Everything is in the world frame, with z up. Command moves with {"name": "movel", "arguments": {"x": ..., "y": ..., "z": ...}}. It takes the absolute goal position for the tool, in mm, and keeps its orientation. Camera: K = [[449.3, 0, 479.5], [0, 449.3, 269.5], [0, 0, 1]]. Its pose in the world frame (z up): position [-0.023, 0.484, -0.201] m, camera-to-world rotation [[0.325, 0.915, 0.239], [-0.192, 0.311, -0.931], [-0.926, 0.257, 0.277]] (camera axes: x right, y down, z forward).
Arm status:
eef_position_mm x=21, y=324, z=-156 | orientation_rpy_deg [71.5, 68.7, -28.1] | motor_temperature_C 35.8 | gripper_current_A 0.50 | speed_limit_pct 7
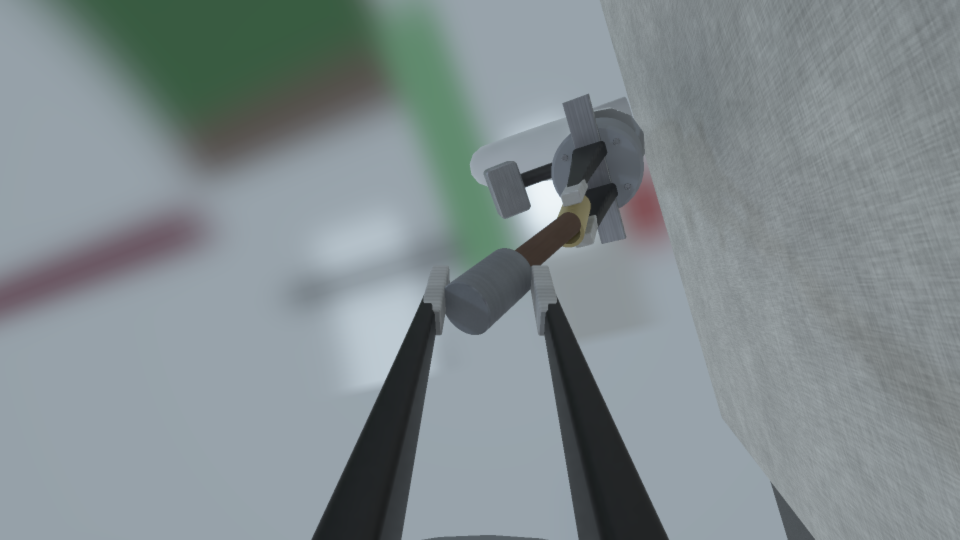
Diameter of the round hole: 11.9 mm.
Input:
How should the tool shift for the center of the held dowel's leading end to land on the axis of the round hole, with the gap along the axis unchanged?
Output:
{"name": "movel", "arguments": {"x": 26, "y": 323, "z": -154}}

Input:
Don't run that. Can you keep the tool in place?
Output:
{"name": "movel", "arguments": {"x": 21, "y": 324, "z": -156}}
